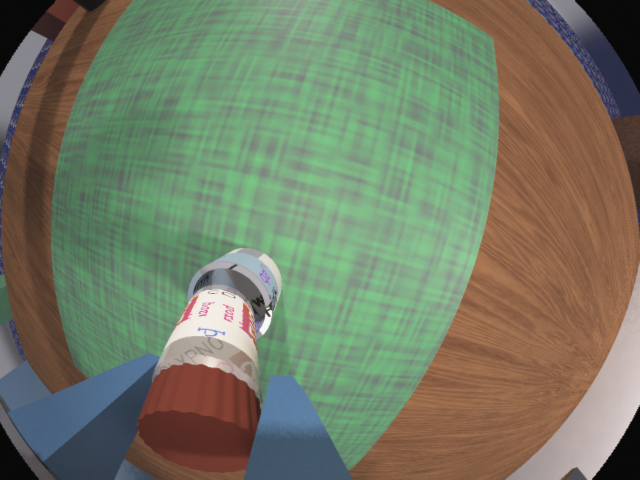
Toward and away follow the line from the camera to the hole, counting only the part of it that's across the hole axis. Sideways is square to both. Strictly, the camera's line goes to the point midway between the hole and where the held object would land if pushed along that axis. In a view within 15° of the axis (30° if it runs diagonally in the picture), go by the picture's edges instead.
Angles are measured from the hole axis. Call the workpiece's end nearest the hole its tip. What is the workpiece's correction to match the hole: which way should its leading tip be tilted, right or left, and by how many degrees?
Right, 12 degrees
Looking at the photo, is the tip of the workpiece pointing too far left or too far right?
It's pointing too far left.
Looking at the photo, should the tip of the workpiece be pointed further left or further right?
It should be pointed further right.
